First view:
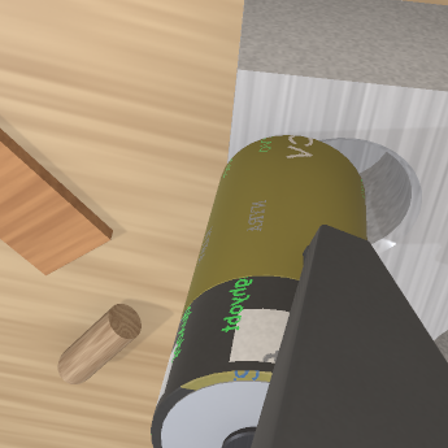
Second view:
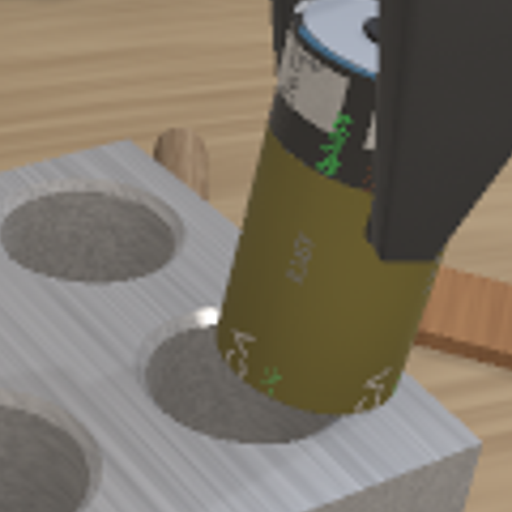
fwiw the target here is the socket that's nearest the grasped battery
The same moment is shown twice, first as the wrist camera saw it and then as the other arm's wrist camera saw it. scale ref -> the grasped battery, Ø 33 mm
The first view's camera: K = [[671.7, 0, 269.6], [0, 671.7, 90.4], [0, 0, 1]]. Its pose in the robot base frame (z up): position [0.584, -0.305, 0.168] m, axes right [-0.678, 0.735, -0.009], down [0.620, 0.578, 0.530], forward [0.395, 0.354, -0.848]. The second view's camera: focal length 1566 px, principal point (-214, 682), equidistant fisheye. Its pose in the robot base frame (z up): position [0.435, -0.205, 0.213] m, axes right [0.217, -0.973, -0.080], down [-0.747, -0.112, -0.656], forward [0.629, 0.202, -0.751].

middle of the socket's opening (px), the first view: (339, 204)
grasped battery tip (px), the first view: (291, 196)
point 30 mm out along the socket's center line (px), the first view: (351, 309)
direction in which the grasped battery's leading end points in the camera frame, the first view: [0.10, -0.47, 0.88]
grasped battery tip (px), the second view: (307, 354)
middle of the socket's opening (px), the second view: (244, 372)
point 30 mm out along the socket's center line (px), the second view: (264, 224)
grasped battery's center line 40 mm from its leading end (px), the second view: (366, 156)
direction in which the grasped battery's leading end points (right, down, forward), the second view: [-0.03, 0.65, 0.76]
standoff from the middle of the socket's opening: 1.8 mm
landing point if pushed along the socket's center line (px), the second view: (305, 363)
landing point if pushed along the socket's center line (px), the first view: (291, 191)

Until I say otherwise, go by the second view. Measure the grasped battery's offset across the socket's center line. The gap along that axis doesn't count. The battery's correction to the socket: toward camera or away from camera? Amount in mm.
Toward camera, 5.8 mm.

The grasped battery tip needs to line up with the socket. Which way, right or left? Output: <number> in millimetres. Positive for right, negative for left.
-10.2

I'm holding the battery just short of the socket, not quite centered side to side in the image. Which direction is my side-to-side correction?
Leftward.

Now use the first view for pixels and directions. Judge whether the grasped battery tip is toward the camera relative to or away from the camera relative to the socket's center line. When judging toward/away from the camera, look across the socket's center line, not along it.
toward

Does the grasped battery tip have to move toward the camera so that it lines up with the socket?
no

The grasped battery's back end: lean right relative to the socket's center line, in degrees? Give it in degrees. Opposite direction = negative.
-5

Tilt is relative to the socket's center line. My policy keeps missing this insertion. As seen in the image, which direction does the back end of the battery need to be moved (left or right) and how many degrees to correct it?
Right, 5 degrees

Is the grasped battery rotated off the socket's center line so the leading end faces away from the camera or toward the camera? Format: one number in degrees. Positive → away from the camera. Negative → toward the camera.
4

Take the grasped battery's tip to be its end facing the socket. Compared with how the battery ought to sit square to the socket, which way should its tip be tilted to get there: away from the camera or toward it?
Toward it
